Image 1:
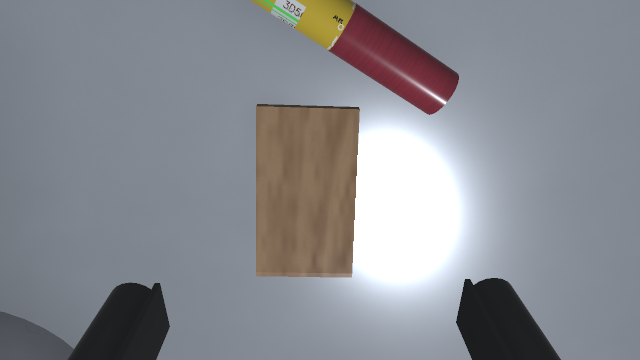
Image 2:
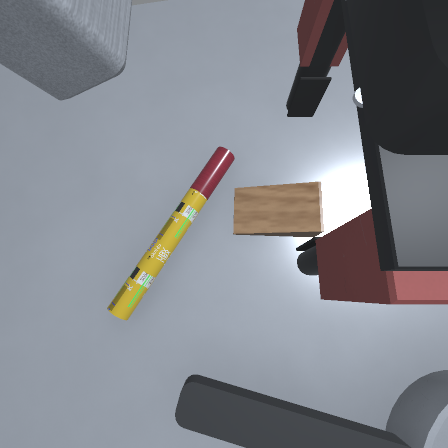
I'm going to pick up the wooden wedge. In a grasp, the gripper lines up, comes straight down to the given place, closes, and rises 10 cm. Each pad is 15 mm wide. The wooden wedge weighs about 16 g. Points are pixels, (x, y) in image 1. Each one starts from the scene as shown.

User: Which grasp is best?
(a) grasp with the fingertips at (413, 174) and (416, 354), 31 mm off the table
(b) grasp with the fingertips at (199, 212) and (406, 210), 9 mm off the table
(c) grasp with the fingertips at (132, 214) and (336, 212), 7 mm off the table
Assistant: (b)

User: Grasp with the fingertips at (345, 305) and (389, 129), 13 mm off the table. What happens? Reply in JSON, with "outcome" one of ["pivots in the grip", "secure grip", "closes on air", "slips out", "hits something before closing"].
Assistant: {"outcome": "hits something before closing"}

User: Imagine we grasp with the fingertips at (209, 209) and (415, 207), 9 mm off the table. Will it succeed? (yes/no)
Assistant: yes

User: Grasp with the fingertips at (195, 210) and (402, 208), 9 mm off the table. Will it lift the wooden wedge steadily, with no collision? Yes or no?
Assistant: Yes

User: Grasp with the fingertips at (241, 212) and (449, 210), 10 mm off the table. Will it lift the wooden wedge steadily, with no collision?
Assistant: Yes.

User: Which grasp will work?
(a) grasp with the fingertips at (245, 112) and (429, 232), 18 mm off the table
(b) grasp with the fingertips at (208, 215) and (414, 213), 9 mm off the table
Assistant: (b)
